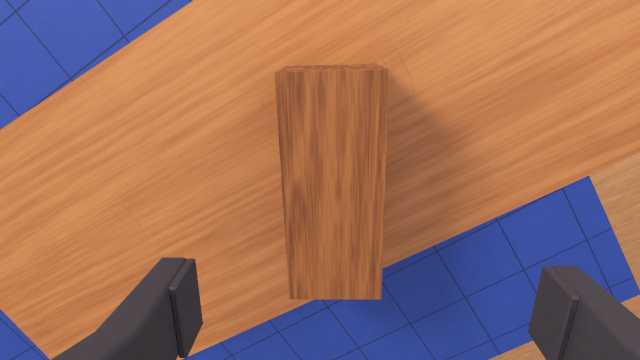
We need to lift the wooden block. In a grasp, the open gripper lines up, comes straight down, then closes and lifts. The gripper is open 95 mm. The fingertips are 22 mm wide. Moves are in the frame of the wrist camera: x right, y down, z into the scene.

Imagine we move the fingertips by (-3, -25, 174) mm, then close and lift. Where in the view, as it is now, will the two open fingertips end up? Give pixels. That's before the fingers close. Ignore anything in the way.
(268, 189) and (398, 191)

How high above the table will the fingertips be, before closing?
18 mm

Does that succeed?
Yes.

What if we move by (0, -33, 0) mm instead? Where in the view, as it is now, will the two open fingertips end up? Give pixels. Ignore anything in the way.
(199, 177) and (534, 182)

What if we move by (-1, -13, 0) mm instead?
(195, 247) and (530, 253)
